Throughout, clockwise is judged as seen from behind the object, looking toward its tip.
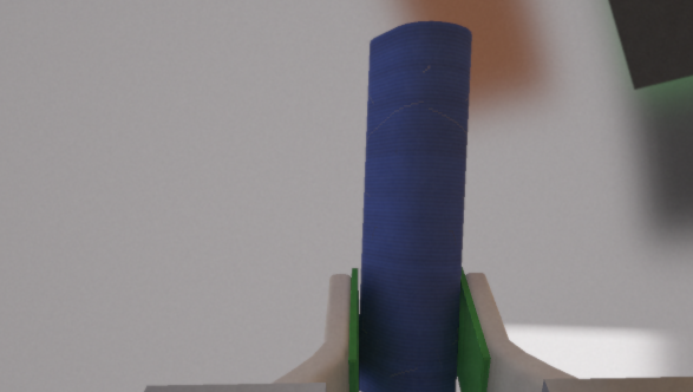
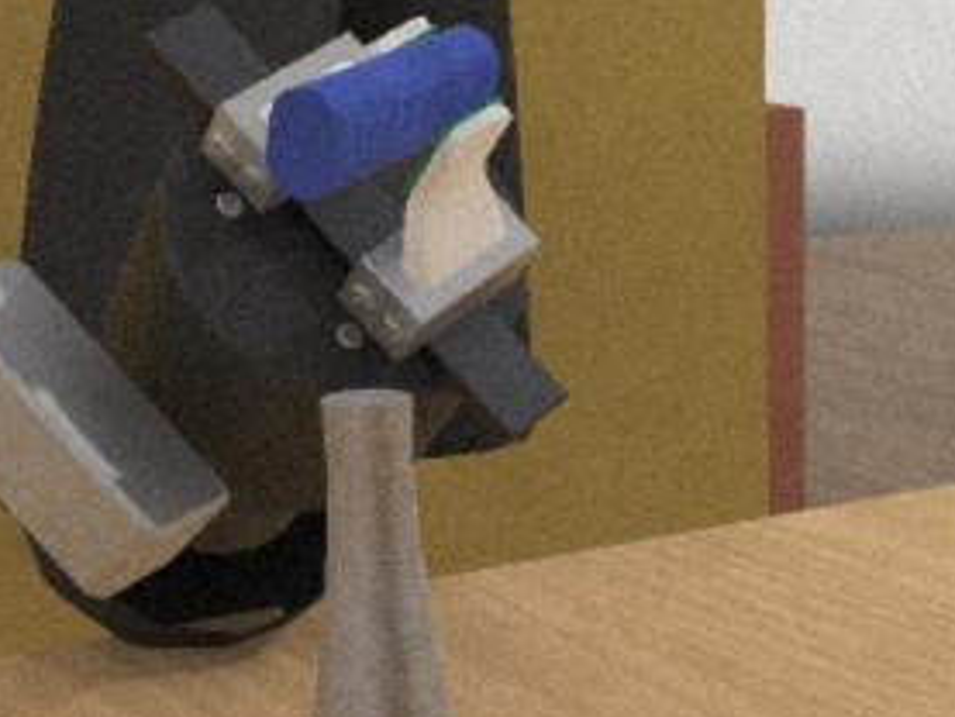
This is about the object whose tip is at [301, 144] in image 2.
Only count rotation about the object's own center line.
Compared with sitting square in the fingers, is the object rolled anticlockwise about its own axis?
No
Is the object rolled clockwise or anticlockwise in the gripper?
Clockwise
